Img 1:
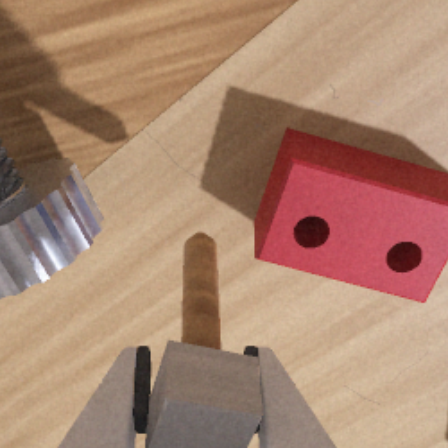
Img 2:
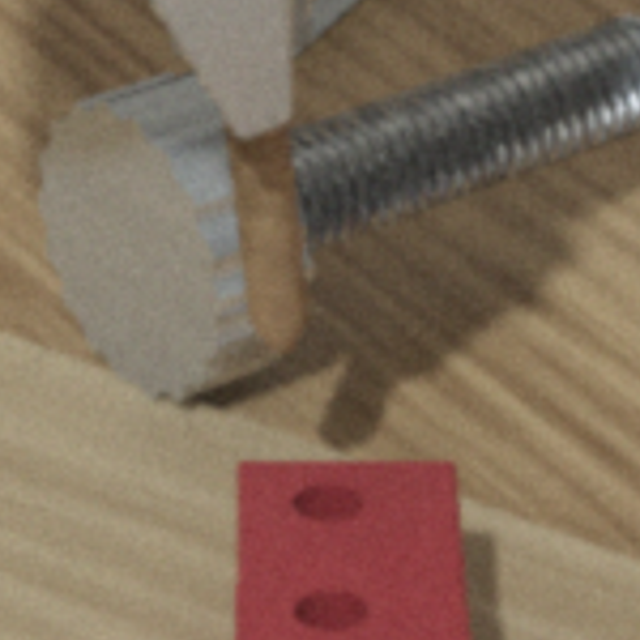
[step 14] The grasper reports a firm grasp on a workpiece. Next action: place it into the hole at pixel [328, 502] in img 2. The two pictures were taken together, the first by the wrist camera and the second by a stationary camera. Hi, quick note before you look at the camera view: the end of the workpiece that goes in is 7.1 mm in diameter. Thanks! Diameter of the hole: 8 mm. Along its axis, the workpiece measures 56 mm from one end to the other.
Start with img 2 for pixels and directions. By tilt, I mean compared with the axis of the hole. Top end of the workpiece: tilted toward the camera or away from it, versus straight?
Toward
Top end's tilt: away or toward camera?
toward
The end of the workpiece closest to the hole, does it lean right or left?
It leans right.
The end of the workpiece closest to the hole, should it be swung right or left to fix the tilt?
It should be swung left.
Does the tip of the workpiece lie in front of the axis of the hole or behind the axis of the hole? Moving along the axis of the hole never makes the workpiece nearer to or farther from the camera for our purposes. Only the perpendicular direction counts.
behind
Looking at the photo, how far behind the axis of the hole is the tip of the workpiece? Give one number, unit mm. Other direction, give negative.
+23.8
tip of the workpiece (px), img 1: (200,237)
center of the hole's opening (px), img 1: (311,232)
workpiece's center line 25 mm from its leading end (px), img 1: (200,311)
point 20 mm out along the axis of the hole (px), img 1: (319,278)
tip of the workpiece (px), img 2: (283,346)
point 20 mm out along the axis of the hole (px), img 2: (328,345)
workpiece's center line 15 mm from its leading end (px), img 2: (269,236)
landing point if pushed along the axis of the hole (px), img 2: (283,395)
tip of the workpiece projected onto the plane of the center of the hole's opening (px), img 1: (201,223)
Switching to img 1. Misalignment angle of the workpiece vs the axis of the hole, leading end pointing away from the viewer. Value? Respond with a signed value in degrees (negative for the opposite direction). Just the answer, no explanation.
-6.8
